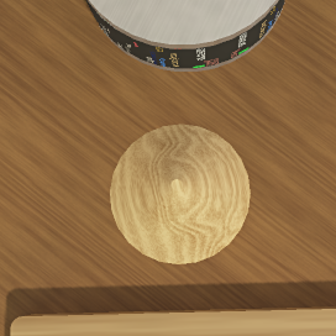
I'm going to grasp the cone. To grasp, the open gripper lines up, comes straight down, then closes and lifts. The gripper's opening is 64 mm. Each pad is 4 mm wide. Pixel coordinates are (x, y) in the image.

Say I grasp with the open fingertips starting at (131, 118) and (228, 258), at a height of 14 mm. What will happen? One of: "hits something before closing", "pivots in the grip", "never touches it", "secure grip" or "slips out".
slips out
